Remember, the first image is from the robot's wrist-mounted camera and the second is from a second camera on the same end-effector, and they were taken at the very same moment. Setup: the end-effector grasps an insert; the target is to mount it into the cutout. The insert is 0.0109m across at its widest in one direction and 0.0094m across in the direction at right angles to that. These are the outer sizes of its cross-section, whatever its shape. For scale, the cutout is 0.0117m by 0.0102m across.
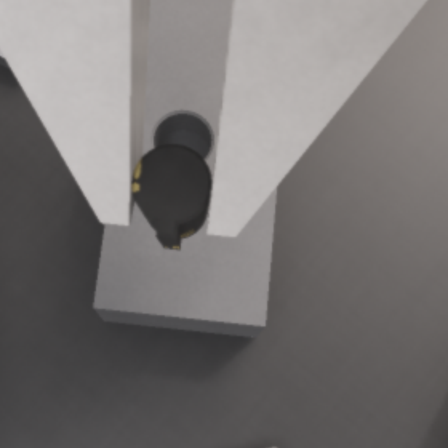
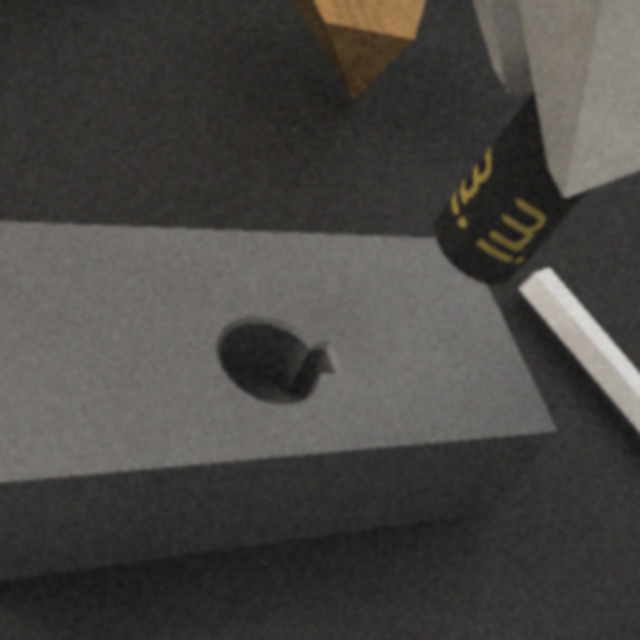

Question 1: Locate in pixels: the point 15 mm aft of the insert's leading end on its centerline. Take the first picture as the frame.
(174, 196)
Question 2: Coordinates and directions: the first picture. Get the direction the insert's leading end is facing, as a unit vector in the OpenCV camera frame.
[0.00, 0.11, 0.99]
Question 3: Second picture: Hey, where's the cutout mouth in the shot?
(272, 360)
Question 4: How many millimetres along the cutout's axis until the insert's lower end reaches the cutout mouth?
15.5 mm
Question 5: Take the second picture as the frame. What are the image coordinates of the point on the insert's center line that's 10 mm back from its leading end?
(529, 180)
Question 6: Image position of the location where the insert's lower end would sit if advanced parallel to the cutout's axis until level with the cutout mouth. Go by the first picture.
(177, 232)
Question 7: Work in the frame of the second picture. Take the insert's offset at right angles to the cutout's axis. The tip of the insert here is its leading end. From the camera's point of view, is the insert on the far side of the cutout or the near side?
The far side
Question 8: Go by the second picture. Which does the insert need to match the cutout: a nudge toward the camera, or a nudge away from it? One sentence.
It needs a nudge toward the camera.
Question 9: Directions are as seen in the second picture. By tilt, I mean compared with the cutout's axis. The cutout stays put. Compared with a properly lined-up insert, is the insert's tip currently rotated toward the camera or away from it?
The tip is rotated 7° toward the camera.
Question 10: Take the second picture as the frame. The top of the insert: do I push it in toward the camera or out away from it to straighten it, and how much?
In toward the camera, 7 degrees
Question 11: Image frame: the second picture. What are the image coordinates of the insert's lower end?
(471, 251)
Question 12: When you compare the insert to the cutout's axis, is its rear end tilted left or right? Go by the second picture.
Right
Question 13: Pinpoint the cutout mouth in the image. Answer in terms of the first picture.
(182, 139)
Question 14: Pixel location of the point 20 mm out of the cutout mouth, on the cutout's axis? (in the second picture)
(341, 220)
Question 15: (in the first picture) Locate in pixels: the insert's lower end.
(176, 208)
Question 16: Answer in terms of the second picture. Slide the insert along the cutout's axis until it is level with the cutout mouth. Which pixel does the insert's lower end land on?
(411, 347)
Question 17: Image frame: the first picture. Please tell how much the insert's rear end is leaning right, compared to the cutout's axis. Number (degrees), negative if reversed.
-1
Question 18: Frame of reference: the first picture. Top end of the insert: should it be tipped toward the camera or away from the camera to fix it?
away
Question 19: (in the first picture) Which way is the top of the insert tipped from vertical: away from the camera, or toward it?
toward
